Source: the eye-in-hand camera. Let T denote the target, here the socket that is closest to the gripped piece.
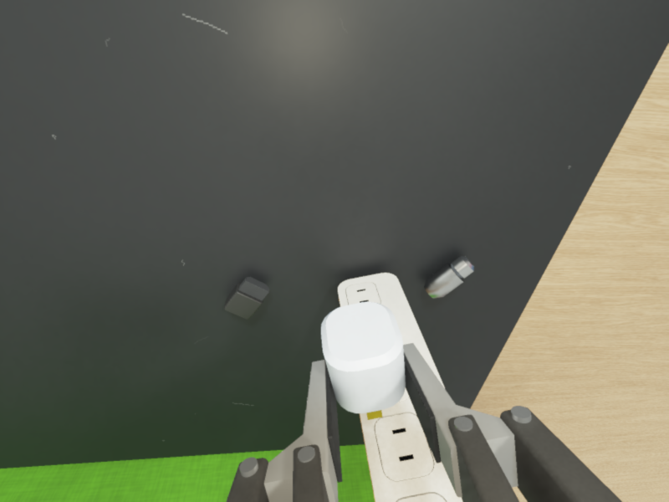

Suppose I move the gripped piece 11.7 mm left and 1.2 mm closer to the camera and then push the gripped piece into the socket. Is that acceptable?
No. That move goes the wrong way. Shift the gripped piece 11.7 mm right and 1.2 mm closer to the camera. Then slide it straight in.
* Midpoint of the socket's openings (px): (402, 444)
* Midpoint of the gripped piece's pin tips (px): (371, 403)
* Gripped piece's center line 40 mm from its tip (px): (361, 342)
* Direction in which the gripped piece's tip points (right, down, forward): [0.16, 0.81, 0.56]
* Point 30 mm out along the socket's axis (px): (399, 410)
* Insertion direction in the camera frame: [0.16, 0.81, 0.56]

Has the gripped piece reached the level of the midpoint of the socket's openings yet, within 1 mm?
No
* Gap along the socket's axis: 35.4 mm
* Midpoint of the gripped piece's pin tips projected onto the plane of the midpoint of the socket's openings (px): (378, 443)
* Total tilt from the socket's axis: 0°
